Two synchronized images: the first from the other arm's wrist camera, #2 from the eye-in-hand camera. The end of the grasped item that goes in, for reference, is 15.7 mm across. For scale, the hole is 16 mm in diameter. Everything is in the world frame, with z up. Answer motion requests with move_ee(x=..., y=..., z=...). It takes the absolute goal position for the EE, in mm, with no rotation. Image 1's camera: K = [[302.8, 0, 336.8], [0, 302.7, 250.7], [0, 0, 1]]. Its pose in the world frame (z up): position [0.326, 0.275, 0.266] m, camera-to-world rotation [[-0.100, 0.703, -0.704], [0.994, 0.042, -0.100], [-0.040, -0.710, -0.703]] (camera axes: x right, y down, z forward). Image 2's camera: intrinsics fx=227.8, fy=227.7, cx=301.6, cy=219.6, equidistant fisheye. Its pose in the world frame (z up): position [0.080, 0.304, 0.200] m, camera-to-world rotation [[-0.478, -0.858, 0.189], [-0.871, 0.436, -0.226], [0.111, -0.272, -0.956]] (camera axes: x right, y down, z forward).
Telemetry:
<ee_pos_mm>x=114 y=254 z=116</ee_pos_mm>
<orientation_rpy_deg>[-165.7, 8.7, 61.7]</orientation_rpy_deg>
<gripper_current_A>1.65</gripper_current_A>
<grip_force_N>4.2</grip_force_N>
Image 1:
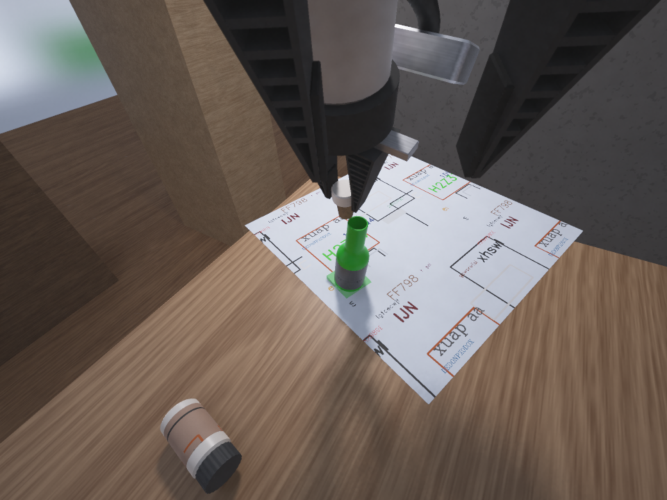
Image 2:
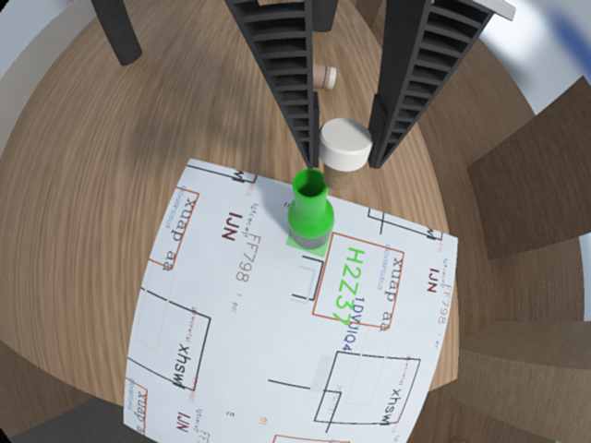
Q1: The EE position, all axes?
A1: x=114 y=254 z=116

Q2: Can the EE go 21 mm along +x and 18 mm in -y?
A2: move_ee(x=135, y=236, z=116)
